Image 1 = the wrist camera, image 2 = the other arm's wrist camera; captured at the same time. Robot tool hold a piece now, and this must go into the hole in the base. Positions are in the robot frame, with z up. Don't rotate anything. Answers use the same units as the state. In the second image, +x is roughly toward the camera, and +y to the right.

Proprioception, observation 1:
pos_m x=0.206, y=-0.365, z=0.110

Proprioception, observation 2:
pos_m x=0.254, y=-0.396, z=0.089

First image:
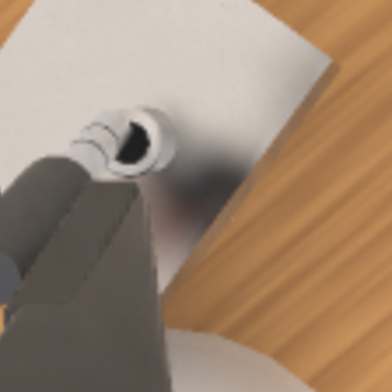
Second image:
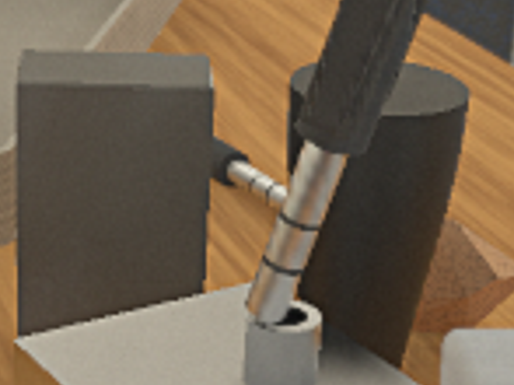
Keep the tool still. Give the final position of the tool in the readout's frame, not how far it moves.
x=0.254, y=-0.396, z=0.089

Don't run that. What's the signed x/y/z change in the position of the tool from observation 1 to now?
x=0.048, y=-0.031, z=-0.021

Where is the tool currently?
x=0.254, y=-0.396, z=0.089
